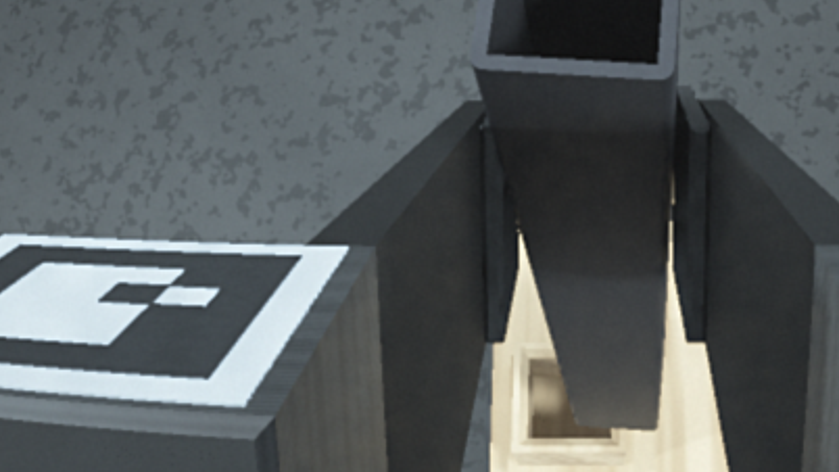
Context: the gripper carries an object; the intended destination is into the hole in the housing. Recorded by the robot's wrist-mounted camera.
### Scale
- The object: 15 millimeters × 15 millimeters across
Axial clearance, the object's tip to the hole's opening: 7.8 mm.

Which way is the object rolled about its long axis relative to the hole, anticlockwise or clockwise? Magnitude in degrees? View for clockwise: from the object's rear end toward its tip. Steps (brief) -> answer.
Across its tip, its midline runs from (578, 385) to (661, 391)
Matched to the hole, that would run from (578, 388) to (661, 387)
So it's rolled about 5° clockwise
Answer: Clockwise, 5°
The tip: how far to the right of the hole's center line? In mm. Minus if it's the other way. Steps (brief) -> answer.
Tip at (619, 388), hole at (569, 396)
Gap along the axis ≈ 7.8 mm
Pushed straight in, it lands at (618, 396)
Its miss has a component of 49.5 px to the right
Scale that way ≈ 5.38 px/mm
Offset = 49.5 / 5.38 = 9.2 mm
Answer: 9.2
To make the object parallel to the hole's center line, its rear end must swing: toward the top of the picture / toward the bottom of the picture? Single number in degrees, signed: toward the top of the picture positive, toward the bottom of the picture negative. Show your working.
Tip at (619, 388)
50 mm back along its center line: (612, 313)
If it were straight, that would be at (626, 323)
The difference has a component of 10.3 px toward the top of the picture
At about 6.83 px/mm, that's 10.3 / 6.83 = 1.5 mm
Its rear end leans asin(1.5 / 50) = 2° that way, so its tip points toward the bottom of the picture
Answer: -2
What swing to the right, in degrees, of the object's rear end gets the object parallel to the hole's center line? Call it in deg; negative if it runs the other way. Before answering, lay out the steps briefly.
Tip at (619, 388)
50 mm back along its center line: (612, 313)
If it were straight, that would be at (626, 323)
The difference has a component of 14.1 px to the left
At about 7.08 px/mm, that's 14.1 / 7.08 = 2.0 mm
Its rear end leans asin(2.0 / 50) = 2° that way, so its tip points to the right
Answer: 2
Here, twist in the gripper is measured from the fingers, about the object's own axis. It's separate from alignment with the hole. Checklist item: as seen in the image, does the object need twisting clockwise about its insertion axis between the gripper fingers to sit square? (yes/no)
No
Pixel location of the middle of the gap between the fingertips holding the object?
(595, 178)
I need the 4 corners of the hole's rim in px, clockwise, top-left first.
(528, 356), (611, 356), (611, 437), (526, 437)
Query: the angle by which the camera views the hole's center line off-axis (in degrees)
10°
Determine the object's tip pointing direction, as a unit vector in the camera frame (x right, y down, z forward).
[0.08, 0.47, 0.88]
